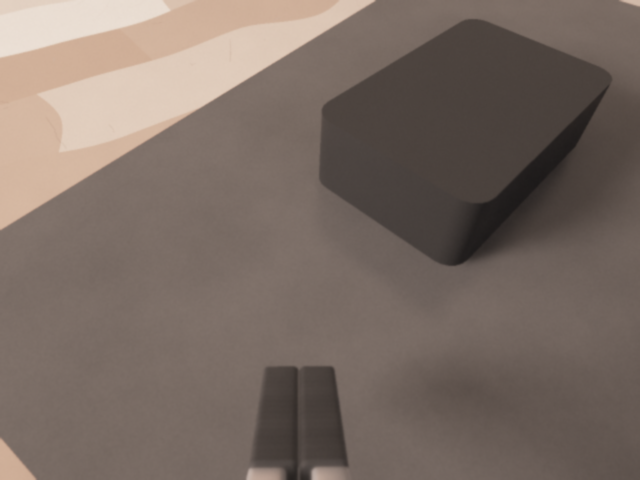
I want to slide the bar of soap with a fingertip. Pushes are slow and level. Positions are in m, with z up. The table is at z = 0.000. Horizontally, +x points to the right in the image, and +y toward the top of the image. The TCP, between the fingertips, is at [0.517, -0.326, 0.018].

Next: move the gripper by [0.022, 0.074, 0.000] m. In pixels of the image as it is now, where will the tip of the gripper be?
[380, 143]

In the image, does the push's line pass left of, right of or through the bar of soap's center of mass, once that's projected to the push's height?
Left of it

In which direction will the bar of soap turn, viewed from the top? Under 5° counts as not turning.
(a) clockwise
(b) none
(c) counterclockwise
a

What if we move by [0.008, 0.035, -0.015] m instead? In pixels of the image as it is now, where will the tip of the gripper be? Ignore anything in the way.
[331, 281]
